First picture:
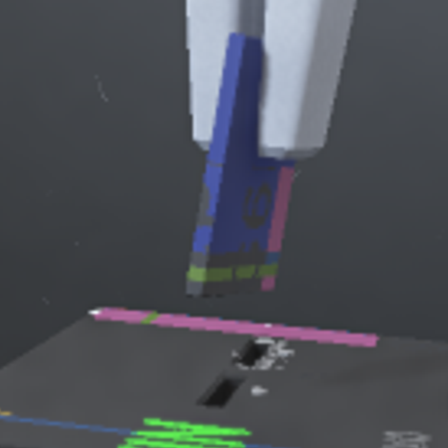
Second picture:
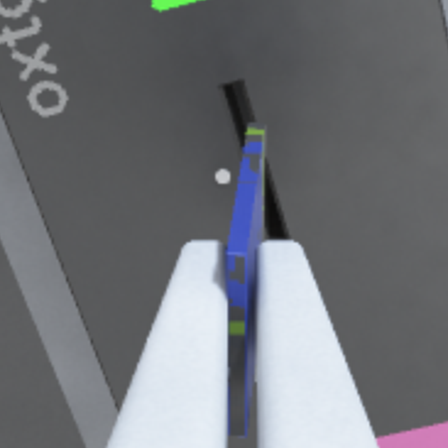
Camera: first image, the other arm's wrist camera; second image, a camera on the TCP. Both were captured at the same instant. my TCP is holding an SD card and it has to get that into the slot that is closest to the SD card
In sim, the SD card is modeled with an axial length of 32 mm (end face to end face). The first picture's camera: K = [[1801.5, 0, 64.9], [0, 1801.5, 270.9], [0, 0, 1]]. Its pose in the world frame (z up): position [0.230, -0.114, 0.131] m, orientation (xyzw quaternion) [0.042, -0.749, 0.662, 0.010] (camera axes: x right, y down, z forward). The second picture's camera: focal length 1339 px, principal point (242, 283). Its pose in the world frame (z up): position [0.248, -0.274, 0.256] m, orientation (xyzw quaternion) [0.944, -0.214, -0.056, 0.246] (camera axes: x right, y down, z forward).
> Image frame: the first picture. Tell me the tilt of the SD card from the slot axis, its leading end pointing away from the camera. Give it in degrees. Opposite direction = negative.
-1

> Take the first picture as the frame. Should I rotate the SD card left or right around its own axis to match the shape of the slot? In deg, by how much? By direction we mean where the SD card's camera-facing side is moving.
Right, 16 deg
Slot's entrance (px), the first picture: (223, 388)
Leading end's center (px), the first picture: (231, 292)
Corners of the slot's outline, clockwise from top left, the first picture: (226, 372), (244, 374), (219, 406), (199, 404)
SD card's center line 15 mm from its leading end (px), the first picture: (250, 175)
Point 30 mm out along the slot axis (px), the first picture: (242, 155)
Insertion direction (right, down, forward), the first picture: [-0.07, 0.99, 0.12]
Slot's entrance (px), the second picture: (255, 167)
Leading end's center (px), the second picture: (256, 207)
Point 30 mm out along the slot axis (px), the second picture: (257, 273)
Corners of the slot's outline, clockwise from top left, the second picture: (222, 88), (240, 84), (286, 242), (270, 246)
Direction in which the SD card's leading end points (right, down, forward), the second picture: [0.07, -0.53, 0.85]
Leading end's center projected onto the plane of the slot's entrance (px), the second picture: (255, 167)
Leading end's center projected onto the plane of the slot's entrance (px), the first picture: (223, 388)
